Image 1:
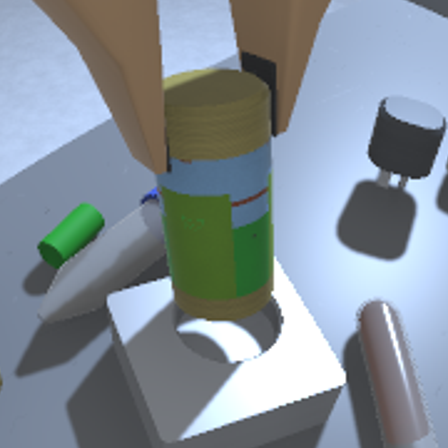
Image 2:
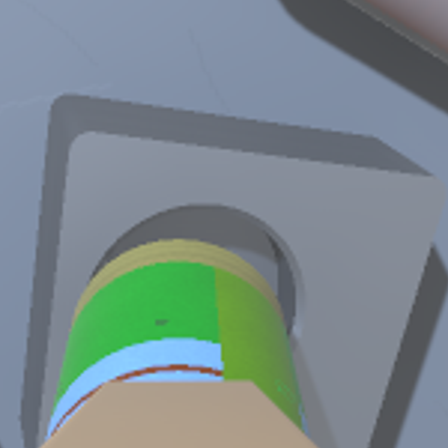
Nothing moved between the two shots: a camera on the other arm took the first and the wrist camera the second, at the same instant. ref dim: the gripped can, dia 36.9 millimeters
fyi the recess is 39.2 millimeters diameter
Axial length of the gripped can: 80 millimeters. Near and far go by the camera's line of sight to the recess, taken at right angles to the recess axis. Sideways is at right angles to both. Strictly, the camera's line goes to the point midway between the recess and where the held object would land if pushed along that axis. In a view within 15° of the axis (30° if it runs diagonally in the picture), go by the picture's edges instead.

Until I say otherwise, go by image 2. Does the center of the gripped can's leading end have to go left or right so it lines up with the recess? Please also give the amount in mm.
Right, 4.3 mm
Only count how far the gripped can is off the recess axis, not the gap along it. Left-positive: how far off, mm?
4.3 mm
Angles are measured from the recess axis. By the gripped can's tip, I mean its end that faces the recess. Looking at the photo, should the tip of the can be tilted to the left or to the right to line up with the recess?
To the left.
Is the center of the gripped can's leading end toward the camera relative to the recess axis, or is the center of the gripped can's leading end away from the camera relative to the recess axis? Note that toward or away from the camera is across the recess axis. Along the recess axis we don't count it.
Toward
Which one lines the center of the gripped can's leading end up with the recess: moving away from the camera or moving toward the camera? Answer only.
Away
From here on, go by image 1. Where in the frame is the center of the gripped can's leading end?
(223, 292)
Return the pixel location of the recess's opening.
(228, 316)
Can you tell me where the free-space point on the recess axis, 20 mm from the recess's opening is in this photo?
(232, 281)
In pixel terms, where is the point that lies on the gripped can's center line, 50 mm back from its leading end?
(213, 172)
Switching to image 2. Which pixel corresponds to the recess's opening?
(195, 319)
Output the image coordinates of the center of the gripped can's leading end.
(178, 340)
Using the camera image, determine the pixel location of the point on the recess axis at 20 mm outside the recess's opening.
(222, 367)
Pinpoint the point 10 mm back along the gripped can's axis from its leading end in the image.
(178, 365)
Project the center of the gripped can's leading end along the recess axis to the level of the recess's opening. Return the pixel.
(168, 320)
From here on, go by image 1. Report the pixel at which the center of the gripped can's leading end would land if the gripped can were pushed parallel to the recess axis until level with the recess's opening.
(221, 306)
